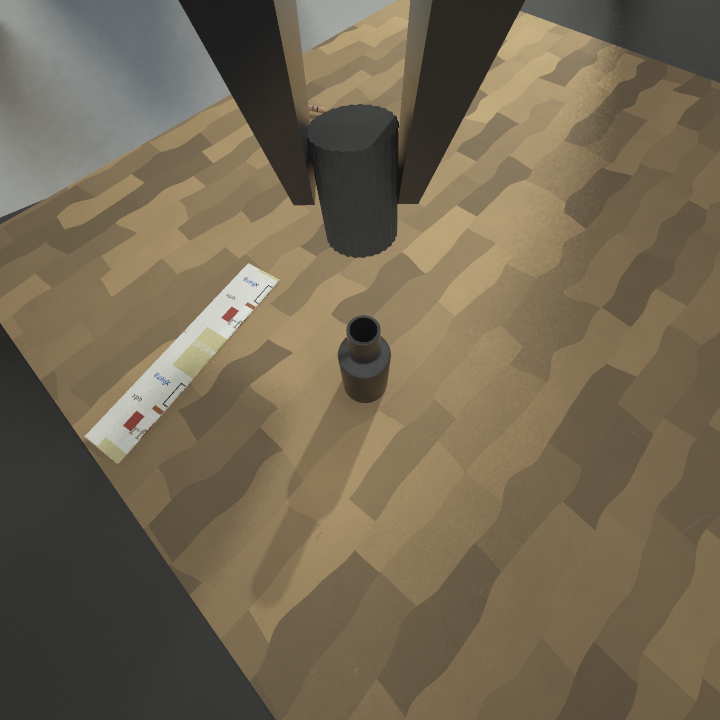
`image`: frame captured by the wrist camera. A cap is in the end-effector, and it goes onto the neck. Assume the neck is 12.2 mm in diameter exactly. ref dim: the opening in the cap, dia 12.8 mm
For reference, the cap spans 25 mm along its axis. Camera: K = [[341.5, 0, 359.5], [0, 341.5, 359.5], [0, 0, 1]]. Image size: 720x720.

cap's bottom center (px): [361, 233]
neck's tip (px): [363, 329]
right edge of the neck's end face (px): [380, 329]
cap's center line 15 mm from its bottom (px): [356, 177]
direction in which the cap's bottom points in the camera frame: [0.08, 0.51, 0.85]
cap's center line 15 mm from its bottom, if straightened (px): [360, 182]
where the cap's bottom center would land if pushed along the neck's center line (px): [364, 311]
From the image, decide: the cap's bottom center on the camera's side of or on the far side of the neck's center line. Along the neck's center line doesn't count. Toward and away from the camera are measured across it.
far side
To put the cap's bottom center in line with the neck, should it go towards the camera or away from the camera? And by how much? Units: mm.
7.4 mm towards
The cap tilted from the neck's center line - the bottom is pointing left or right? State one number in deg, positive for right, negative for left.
3
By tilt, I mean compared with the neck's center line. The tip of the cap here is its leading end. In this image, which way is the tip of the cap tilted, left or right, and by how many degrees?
Right, 3 degrees
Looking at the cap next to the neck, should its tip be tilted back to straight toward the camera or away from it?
Its tip should be tilted back away from the camera.
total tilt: 7°
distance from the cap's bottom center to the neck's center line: 7.4 mm
